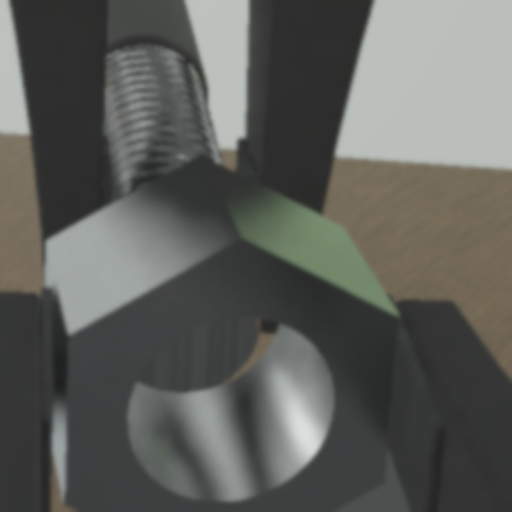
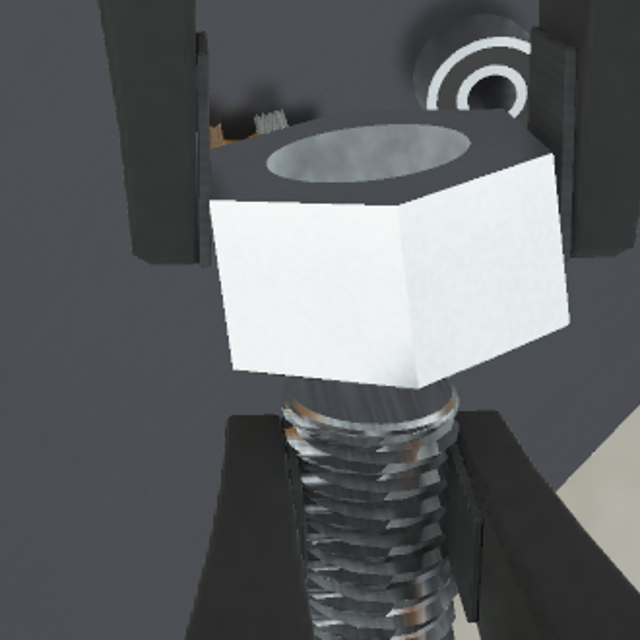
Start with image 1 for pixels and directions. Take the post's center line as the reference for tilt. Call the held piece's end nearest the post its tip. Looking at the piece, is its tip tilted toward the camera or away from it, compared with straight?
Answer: toward

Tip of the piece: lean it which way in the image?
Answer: Right

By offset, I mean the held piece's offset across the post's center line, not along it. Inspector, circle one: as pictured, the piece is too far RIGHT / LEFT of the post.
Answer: Right

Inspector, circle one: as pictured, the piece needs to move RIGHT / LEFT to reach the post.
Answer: Left

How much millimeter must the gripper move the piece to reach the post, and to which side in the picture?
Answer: 1.7 mm to the left

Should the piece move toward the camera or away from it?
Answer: away

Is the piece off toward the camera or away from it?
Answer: toward

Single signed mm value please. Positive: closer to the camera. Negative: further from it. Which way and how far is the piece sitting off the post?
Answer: 10.0
